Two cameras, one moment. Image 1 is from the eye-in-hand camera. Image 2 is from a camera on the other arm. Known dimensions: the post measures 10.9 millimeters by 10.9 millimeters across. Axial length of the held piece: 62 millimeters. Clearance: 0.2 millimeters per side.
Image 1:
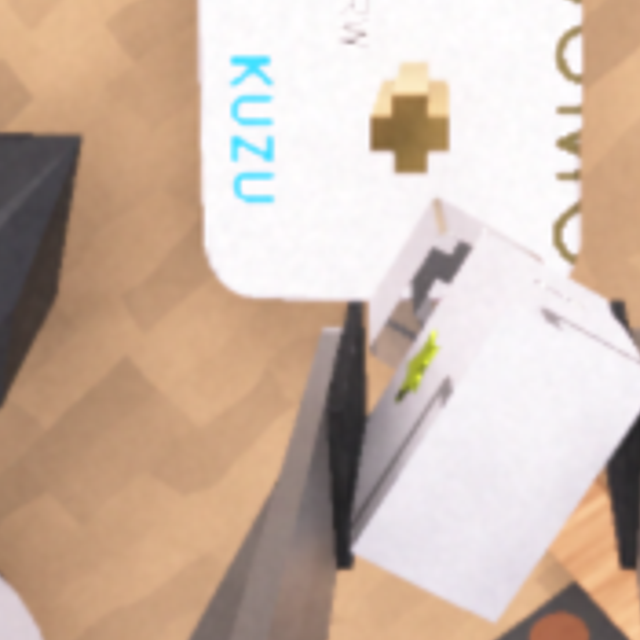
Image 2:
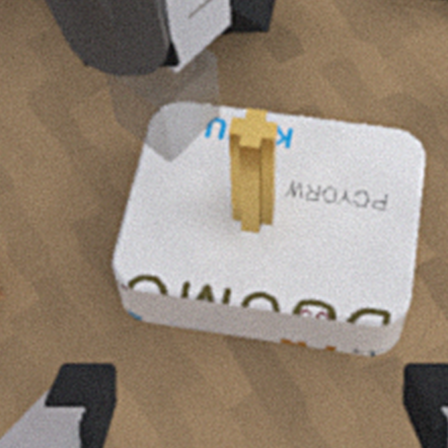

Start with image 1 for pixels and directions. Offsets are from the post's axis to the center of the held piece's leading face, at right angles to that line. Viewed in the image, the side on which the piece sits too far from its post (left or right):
Right
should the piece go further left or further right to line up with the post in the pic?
further left
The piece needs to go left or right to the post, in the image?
Left
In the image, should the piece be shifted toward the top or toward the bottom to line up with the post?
Toward the top
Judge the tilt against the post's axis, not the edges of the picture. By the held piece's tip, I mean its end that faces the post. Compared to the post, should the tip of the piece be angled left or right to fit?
Right.
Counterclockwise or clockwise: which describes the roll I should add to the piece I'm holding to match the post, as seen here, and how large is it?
Counterclockwise, 31.6°.
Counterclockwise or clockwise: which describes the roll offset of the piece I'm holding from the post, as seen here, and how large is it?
Clockwise, 31.6°.
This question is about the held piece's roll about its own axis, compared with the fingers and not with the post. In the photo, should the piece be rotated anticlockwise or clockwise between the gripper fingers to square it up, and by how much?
It should be rotated 31.6° anticlockwise between the fingers.
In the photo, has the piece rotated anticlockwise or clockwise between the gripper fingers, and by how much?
It has rotated 31.6° clockwise between the fingers.
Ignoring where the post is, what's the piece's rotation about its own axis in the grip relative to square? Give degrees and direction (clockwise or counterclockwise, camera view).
31.6° clockwise
